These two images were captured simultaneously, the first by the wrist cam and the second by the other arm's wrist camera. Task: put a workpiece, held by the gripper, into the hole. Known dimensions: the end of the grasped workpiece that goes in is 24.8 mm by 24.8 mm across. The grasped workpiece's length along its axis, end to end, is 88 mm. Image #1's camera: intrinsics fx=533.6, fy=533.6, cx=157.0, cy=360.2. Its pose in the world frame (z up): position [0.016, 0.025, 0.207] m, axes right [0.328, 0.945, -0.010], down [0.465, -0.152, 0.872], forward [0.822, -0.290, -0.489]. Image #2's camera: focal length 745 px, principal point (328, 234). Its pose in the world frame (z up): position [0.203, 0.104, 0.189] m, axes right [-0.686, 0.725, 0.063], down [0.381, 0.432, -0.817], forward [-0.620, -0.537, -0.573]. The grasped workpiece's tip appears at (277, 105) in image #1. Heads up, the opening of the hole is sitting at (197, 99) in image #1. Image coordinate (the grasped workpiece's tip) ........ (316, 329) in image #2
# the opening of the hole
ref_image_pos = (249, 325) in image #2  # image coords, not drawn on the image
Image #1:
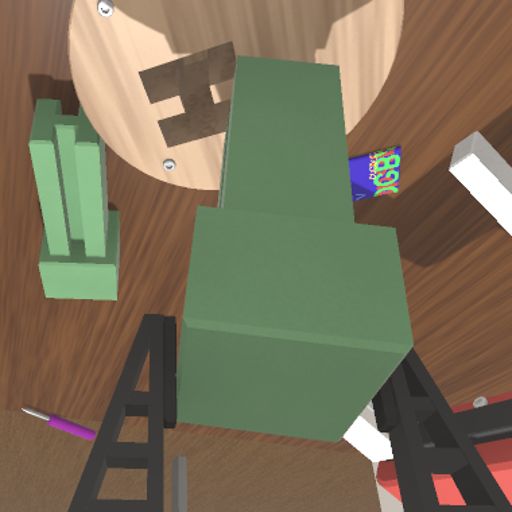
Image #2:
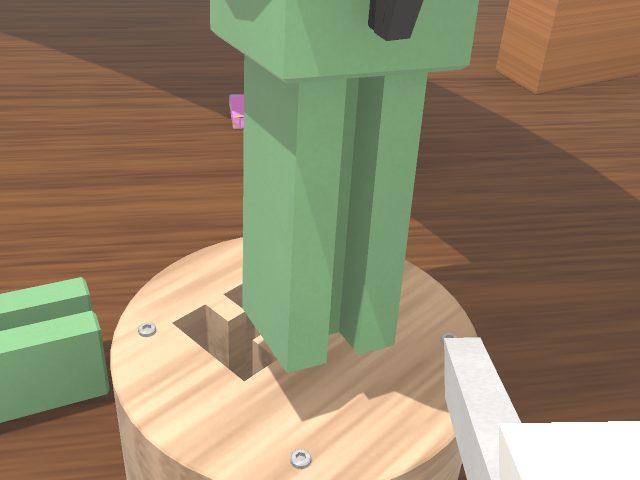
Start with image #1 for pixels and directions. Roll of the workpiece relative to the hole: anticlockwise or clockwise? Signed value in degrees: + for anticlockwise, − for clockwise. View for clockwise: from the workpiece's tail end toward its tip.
-21
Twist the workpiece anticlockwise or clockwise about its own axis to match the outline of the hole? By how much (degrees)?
Anticlockwise, 21 deg
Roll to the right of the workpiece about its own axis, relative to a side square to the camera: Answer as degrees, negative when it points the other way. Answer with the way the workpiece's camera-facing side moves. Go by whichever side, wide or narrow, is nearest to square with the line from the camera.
12
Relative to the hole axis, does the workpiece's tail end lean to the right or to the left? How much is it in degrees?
Left, 6 deg
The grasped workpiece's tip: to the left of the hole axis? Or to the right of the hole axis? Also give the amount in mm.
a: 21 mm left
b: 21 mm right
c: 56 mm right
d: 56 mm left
b
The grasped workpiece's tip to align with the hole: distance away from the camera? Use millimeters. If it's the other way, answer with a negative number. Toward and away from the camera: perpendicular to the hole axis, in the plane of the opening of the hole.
3
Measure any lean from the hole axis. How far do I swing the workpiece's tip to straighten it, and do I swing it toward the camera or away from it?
5°, toward the camera
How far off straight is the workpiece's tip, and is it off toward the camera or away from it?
5°, away from the camera
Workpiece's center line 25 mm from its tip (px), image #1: (276, 166)
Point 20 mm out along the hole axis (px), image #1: (198, 146)
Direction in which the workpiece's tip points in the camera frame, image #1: [0.13, -0.84, 0.53]
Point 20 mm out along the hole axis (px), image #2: (249, 259)
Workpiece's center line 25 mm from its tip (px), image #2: (322, 227)
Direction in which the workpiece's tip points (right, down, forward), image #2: [-0.06, 0.89, 0.46]
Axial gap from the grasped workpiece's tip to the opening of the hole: 13 mm
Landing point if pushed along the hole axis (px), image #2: (313, 371)
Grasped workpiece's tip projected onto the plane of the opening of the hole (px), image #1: (272, 76)
